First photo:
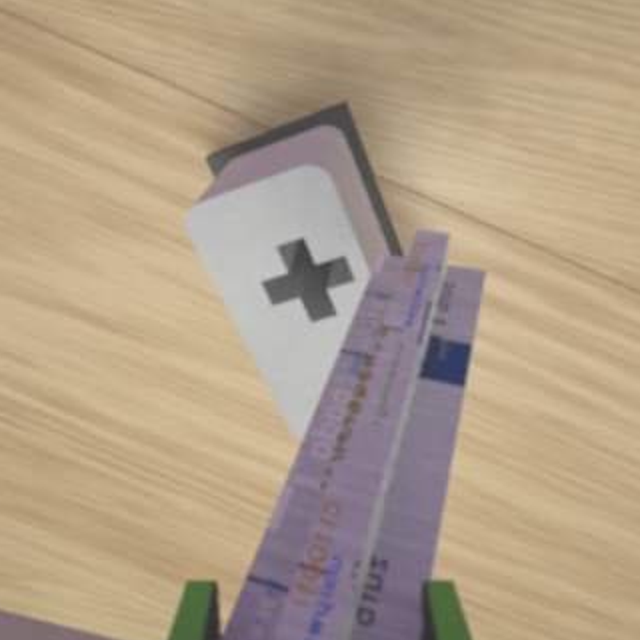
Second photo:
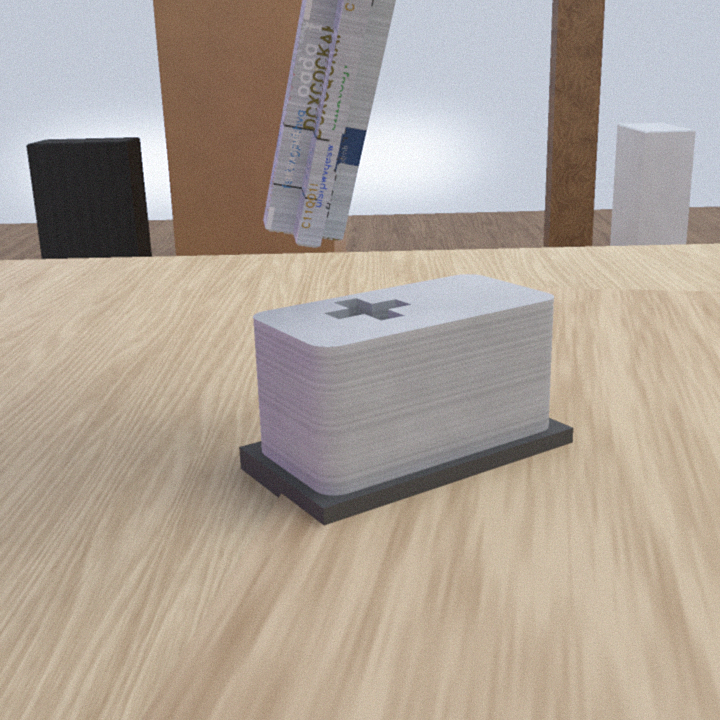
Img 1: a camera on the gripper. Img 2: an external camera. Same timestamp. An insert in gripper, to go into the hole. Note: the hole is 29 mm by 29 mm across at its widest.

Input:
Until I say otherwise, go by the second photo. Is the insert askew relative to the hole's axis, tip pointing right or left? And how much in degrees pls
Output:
Left, 14°

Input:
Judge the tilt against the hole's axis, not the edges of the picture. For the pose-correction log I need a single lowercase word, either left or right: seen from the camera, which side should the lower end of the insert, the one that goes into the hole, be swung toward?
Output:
right

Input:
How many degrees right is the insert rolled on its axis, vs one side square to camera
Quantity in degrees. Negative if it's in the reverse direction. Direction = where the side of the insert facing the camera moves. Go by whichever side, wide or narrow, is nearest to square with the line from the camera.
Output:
11

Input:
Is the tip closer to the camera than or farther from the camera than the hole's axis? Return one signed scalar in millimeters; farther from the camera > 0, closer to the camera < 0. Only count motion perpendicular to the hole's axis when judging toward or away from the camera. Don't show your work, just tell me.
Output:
33.4

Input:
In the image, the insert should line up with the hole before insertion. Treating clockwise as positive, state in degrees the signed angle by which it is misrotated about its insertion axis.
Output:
+22°

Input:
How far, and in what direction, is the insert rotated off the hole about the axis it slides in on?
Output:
22 degrees clockwise

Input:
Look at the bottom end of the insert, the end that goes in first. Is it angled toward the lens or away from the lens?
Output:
away

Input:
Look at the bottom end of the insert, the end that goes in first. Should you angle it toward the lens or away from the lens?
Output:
toward
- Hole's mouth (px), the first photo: (307, 281)
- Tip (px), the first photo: (431, 271)
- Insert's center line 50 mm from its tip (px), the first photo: (388, 419)
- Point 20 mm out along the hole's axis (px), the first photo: (298, 314)
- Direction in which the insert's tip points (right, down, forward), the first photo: [0.32, -0.57, 0.76]
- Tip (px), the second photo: (302, 232)
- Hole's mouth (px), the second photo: (368, 308)
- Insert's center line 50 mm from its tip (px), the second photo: (330, 94)
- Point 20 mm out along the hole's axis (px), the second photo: (366, 249)
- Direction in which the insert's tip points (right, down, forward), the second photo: [-0.21, 0.86, 0.45]
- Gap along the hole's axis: 20.1 mm
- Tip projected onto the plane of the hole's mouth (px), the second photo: (305, 287)
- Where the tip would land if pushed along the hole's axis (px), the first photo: (428, 240)

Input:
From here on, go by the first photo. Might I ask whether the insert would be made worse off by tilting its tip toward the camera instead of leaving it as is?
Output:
Yes

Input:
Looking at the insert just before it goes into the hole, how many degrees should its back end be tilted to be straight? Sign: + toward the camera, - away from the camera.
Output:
+13°
